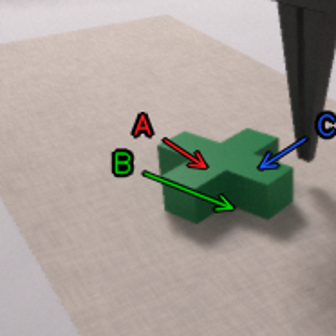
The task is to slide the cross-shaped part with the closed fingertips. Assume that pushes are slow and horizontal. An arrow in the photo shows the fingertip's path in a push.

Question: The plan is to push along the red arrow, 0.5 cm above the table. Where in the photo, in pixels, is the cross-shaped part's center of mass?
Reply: [223, 172]

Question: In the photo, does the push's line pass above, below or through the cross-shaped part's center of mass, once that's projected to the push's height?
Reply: Through it

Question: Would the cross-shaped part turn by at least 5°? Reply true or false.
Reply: false
